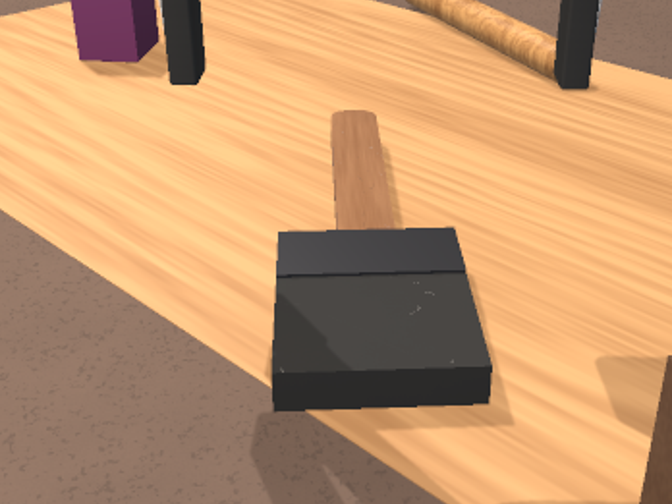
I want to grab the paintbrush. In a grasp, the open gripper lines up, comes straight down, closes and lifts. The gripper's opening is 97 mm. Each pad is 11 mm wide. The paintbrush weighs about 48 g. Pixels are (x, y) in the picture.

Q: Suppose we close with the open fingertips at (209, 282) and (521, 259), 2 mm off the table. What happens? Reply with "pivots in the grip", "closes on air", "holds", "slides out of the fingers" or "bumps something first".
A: holds
